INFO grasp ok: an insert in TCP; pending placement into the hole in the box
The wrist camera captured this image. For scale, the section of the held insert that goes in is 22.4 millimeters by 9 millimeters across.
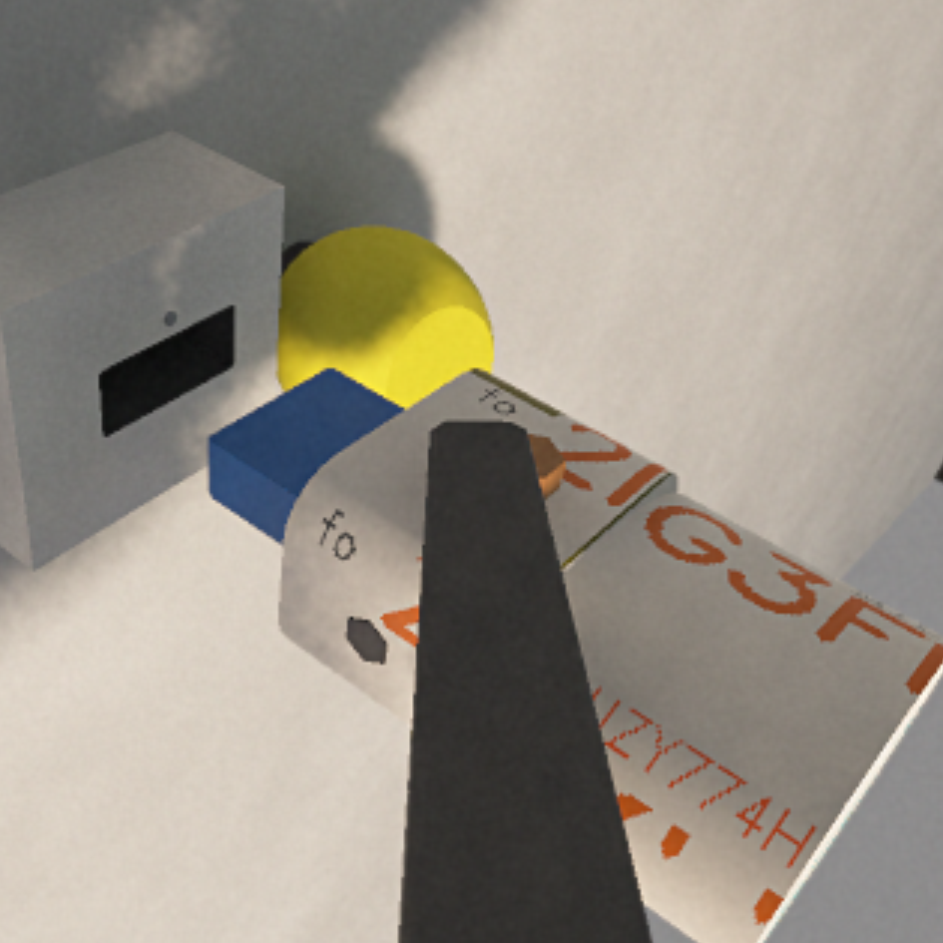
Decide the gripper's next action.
It's lined up and straight, so push it straight in.
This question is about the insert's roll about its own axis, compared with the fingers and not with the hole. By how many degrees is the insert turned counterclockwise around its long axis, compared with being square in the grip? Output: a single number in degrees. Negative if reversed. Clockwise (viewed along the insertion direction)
-7
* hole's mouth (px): [170, 369]
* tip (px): [268, 427]
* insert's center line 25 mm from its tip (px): [421, 523]
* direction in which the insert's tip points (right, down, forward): [-0.76, -0.49, 0.44]
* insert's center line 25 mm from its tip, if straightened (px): [421, 523]
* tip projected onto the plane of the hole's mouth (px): [173, 368]
